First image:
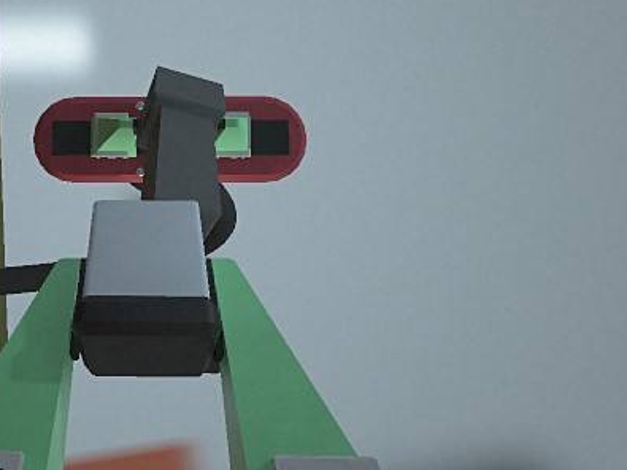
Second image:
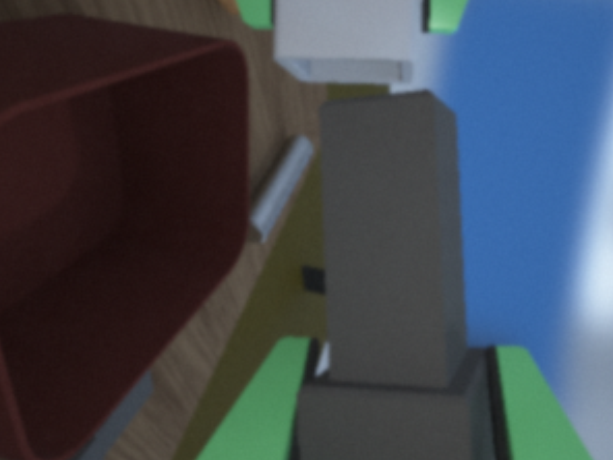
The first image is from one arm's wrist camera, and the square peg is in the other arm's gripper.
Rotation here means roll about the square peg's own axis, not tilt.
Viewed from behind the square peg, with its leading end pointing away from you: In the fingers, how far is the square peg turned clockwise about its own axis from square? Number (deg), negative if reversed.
-16
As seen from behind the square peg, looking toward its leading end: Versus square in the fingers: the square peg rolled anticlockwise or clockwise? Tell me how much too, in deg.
16° anticlockwise
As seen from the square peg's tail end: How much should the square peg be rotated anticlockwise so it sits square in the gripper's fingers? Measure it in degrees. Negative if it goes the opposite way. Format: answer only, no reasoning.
-16
